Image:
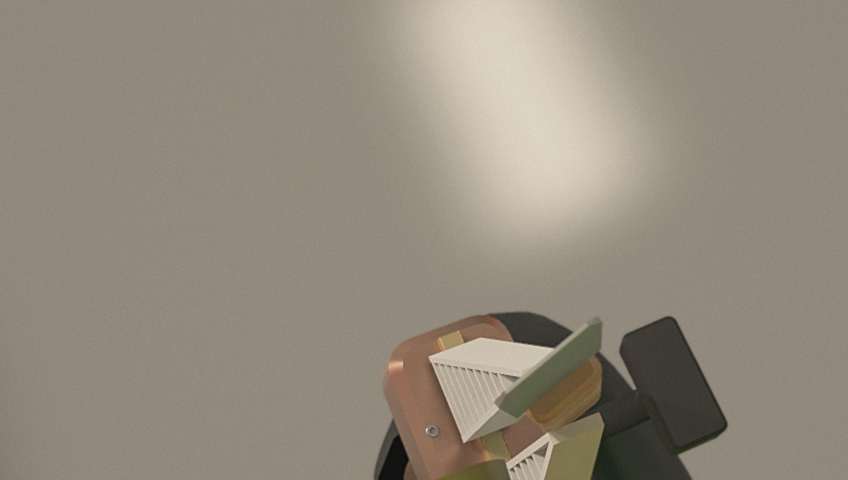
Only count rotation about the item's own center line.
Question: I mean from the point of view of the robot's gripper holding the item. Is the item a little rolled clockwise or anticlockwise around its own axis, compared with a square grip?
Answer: clockwise
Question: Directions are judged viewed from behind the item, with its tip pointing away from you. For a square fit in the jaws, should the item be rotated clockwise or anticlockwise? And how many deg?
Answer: anticlockwise, 16°
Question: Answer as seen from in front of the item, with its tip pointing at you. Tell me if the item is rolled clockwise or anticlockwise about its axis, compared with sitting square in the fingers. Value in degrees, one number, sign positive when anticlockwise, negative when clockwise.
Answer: 16
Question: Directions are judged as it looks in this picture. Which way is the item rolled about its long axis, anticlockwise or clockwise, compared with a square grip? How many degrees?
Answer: anticlockwise, 16°
